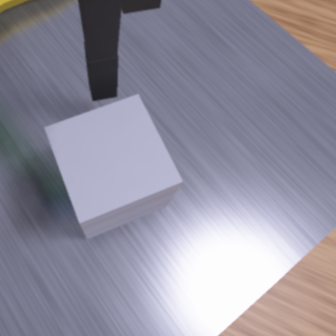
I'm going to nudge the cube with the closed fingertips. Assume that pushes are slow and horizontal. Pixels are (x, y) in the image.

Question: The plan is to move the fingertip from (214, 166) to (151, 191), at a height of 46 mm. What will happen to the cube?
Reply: It slides, and turns clockwise by about 25° (seen from above).
